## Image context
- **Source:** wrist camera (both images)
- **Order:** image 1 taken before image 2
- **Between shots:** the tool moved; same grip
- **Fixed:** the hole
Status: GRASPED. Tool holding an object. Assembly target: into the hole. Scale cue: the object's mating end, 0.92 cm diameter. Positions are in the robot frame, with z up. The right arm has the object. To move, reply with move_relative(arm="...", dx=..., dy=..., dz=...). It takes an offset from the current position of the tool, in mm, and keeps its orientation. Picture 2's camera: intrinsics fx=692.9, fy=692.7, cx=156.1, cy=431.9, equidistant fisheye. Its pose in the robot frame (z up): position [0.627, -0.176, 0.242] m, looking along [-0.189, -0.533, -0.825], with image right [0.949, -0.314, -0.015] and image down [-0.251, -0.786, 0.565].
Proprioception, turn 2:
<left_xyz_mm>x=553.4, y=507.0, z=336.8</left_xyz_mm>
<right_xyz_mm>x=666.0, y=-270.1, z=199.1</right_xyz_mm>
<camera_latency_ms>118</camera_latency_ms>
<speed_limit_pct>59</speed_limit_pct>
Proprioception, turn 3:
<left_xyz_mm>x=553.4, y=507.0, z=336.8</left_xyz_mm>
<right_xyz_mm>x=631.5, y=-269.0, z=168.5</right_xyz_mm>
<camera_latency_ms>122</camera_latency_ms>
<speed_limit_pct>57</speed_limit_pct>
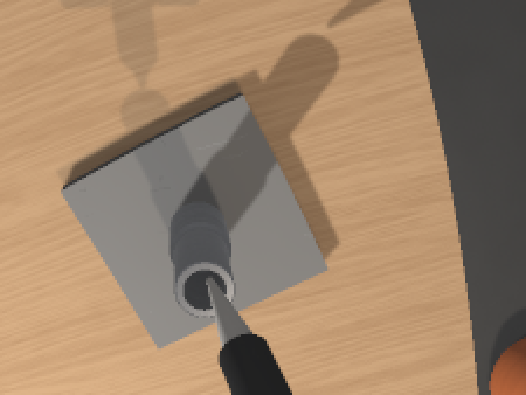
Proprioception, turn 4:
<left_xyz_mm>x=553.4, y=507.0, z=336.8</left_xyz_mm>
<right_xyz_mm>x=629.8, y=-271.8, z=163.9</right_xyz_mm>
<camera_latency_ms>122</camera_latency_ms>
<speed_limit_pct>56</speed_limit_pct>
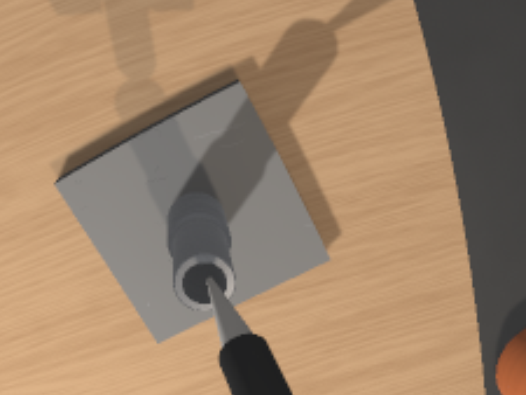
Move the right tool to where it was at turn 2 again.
move_relative(arm="right", dx=36.2, dy=1.7, dz=35.2)
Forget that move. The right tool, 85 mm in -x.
move_relative(arm="right", dx=-85.0, dy=0.0, dz=0.0)
